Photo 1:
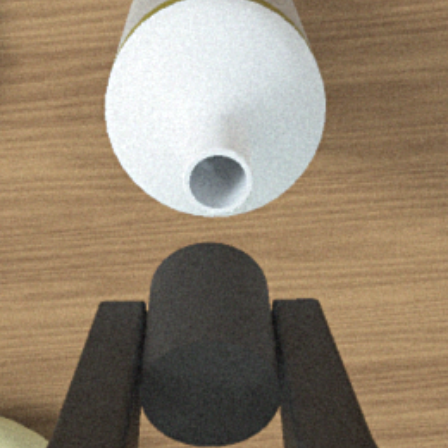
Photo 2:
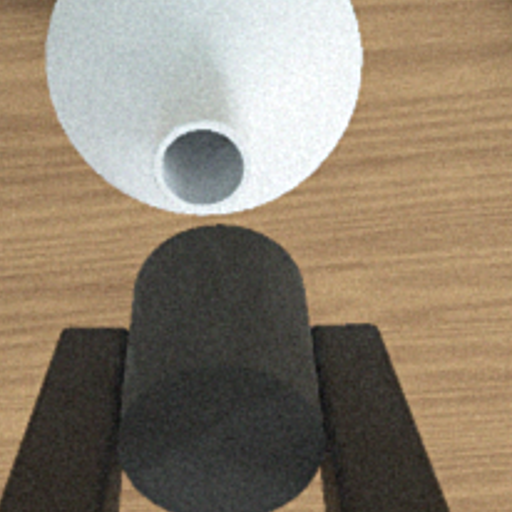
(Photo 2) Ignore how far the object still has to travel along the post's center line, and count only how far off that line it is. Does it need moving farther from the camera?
Yes.
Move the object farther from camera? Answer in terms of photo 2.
Yes
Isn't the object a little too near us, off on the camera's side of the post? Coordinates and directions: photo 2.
Yes
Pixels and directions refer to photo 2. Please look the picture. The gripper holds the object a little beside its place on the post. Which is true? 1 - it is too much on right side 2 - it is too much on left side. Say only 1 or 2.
1
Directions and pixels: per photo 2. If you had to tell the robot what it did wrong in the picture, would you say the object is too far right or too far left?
I'd say it's too far right.
